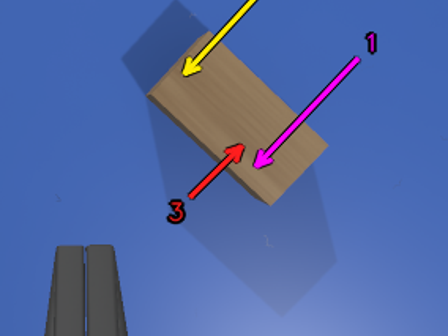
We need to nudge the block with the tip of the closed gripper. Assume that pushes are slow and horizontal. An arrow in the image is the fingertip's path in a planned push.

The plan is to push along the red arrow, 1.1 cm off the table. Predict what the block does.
It slides, and turns counterclockwise by about 25° (seen from above).
